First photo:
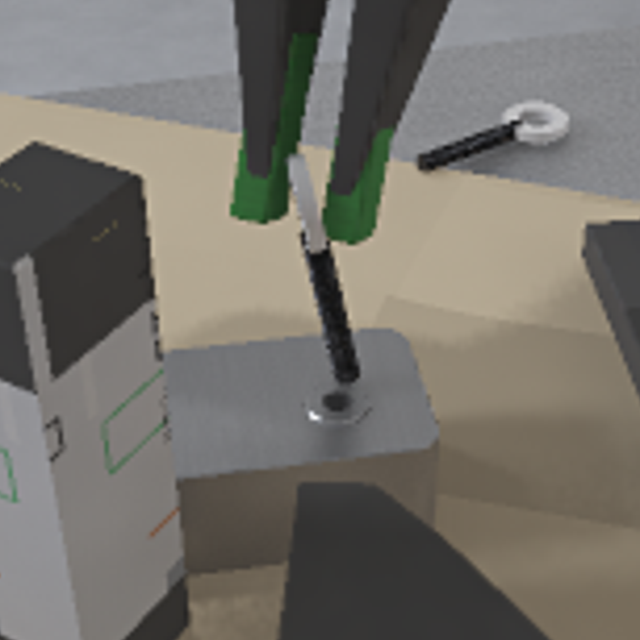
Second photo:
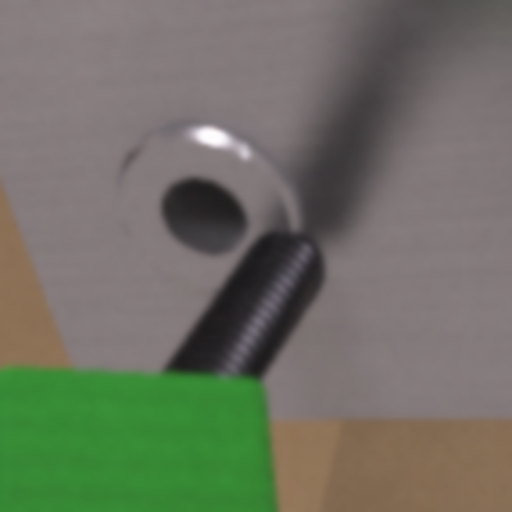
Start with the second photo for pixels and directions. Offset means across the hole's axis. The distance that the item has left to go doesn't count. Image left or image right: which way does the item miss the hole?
Image right
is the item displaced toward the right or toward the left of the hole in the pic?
toward the right
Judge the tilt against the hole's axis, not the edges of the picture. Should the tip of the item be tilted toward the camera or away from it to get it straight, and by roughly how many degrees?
Toward the camera, 10°
